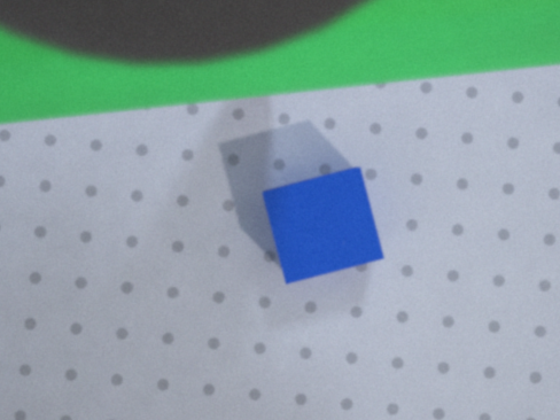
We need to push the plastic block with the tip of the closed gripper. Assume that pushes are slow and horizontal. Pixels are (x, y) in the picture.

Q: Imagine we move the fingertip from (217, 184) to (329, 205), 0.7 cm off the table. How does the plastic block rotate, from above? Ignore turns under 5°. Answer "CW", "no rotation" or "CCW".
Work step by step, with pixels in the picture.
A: In the picture, it goes mostly right.
The center of mass is at (321, 223).
The push's line passes above the center of mass.
Pushing right, above the center of mass, turns it clockwise.
Answer: CW
